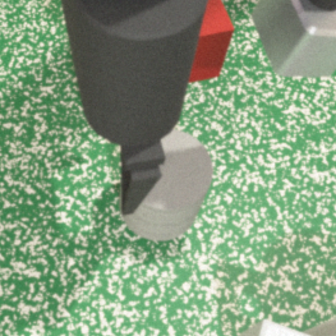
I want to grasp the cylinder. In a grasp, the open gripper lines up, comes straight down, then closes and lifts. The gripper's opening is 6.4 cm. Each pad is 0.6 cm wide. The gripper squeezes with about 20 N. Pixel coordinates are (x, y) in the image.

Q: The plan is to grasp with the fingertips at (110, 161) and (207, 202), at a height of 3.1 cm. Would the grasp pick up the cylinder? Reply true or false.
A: true
